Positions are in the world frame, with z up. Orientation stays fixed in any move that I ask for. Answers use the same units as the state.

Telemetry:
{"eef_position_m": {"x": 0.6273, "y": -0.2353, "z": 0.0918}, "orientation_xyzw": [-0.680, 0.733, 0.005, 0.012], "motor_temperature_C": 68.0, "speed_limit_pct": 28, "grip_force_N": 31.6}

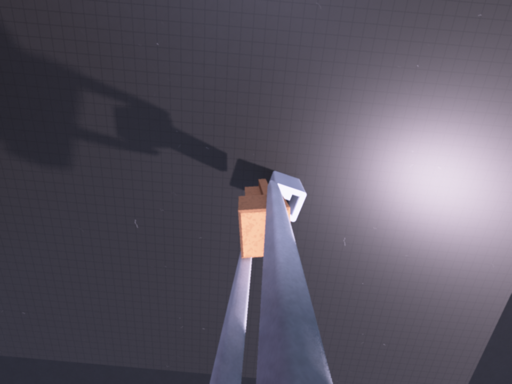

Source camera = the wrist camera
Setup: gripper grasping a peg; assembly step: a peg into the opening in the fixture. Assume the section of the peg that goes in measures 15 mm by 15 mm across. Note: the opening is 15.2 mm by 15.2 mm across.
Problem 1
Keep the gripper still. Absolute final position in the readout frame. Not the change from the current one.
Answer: {"x": 0.6273, "y": -0.2353, "z": 0.0918}
